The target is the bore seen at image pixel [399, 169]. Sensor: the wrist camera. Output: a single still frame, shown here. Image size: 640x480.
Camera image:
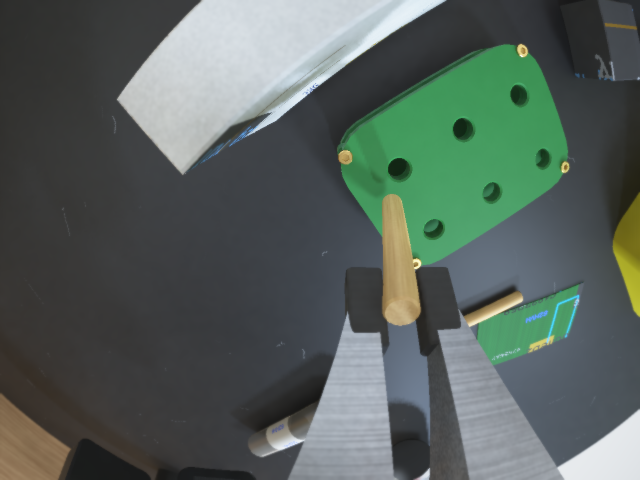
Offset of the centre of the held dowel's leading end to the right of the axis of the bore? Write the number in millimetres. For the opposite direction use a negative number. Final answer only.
-2.7
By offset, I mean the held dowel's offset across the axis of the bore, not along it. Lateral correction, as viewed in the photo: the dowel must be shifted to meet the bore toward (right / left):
Right
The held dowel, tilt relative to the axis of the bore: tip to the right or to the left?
right
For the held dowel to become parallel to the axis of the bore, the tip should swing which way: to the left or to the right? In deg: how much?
left, 9°
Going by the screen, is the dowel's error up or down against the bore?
The error is down on the screen.
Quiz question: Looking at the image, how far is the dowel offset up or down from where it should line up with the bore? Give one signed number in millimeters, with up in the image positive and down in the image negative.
-11.0 mm
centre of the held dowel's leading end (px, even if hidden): (391, 203)
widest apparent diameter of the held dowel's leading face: 17 px
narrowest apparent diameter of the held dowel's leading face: 16 px
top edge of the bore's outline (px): (400, 158)
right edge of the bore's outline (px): (410, 170)
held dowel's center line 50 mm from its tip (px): (400, 288)
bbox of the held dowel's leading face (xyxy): [383, 194, 400, 211]
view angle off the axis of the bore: 19°
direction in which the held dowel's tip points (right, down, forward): [0.19, -0.45, 0.87]
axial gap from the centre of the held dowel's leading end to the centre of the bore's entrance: 4.8 mm
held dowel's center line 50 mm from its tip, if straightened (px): (435, 290)
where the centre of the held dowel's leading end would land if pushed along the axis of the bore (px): (389, 198)
